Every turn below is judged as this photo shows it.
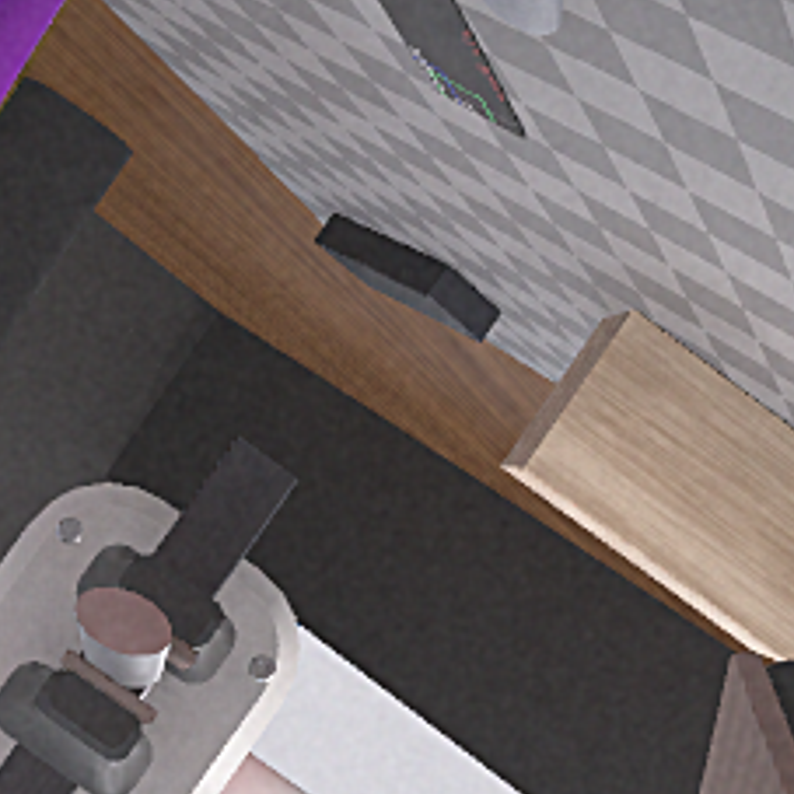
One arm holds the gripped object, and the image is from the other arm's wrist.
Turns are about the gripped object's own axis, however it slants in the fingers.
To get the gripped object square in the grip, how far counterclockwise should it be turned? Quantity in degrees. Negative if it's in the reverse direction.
-12
